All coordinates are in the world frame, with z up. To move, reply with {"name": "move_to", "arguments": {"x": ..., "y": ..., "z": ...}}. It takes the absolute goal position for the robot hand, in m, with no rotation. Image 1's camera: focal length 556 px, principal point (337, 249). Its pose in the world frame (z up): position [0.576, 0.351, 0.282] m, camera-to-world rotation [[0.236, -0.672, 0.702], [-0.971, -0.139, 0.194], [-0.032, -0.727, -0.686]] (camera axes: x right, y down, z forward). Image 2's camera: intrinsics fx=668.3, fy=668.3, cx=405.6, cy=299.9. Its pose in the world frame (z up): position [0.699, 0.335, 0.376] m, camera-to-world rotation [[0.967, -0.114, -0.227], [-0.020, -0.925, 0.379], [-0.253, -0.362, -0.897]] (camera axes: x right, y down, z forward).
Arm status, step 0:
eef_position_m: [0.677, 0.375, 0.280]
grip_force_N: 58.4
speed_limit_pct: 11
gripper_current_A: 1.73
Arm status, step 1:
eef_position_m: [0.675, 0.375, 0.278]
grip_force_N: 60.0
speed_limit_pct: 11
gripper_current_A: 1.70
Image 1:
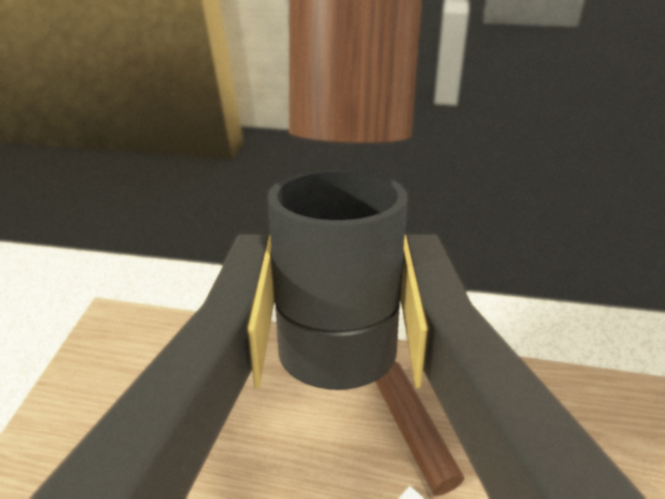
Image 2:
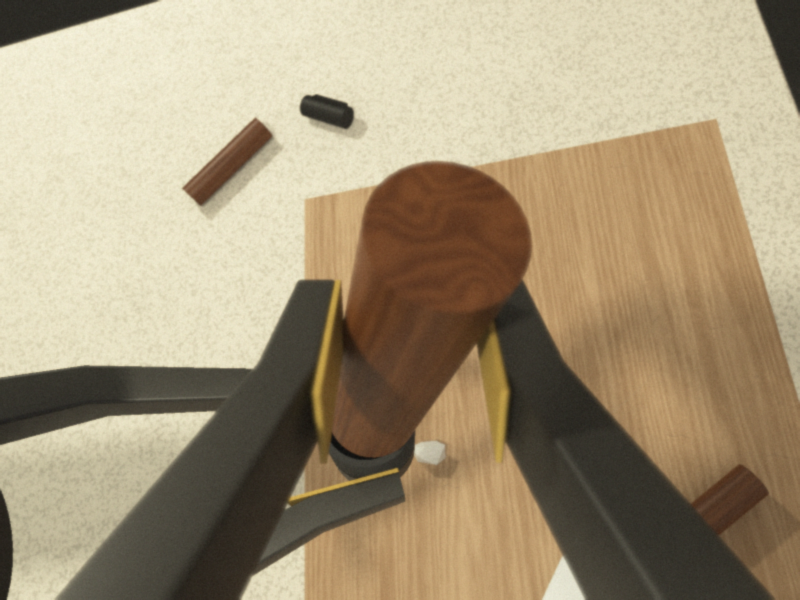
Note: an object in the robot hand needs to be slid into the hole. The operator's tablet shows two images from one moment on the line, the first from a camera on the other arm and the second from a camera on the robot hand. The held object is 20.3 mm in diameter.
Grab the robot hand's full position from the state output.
[0.675, 0.375, 0.278]
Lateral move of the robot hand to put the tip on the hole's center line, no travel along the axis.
{"name": "move_to", "arguments": {"x": 0.673, "y": 0.377, "z": 0.278}}
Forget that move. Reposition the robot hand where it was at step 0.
{"name": "move_to", "arguments": {"x": 0.677, "y": 0.375, "z": 0.280}}
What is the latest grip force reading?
60.0 N
